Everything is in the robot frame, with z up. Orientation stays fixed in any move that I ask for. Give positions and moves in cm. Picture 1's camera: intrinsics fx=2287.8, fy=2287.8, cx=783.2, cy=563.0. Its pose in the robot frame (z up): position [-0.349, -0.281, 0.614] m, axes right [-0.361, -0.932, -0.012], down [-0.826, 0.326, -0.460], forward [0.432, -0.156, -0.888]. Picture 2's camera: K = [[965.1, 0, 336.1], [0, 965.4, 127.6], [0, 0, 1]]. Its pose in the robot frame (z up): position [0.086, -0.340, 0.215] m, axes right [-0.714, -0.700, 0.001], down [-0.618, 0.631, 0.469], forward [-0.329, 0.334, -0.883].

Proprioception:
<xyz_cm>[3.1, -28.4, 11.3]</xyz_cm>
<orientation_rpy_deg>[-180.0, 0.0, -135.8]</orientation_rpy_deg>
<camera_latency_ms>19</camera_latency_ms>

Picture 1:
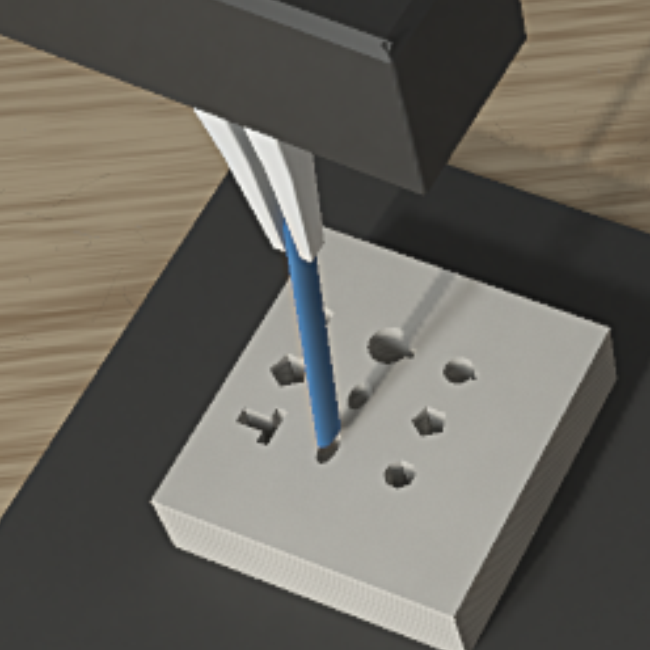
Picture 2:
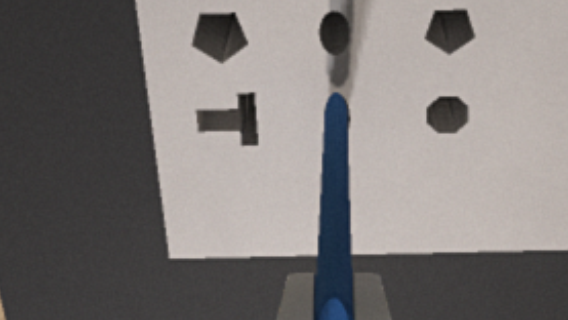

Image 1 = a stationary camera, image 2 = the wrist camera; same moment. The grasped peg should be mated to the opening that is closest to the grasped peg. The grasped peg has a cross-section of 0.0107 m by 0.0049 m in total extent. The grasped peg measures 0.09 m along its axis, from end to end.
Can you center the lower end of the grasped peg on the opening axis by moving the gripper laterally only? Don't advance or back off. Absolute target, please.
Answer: [2.9, -28.3, 11.3]
